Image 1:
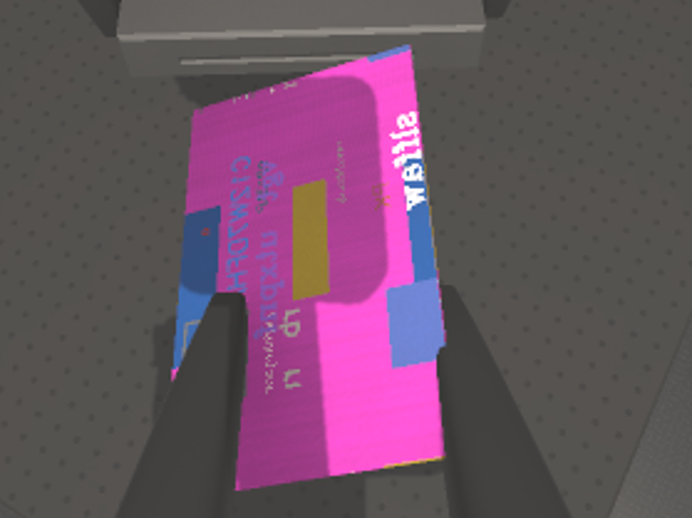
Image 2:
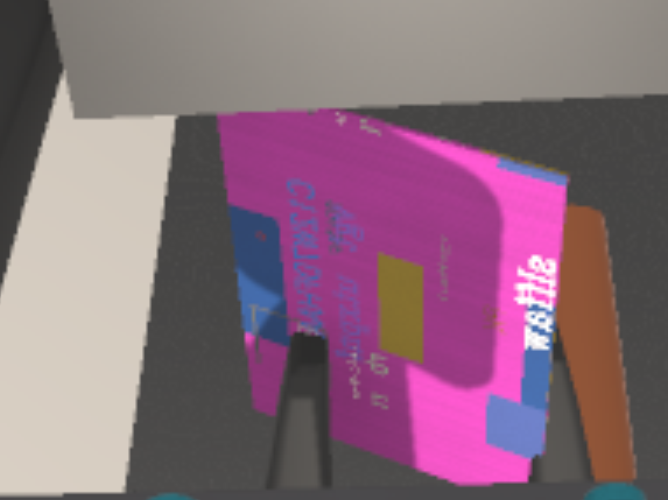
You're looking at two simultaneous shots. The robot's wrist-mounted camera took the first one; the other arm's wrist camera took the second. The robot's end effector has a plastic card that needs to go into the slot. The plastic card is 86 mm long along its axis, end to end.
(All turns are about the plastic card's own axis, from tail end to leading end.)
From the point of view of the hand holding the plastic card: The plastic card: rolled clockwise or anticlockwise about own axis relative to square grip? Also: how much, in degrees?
Anticlockwise, 22.9°

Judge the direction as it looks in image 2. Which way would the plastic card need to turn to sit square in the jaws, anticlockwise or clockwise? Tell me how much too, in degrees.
Anticlockwise, 22.9°

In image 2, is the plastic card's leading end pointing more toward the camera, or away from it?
Toward

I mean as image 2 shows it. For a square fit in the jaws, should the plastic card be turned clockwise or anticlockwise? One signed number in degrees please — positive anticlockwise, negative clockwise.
22.9
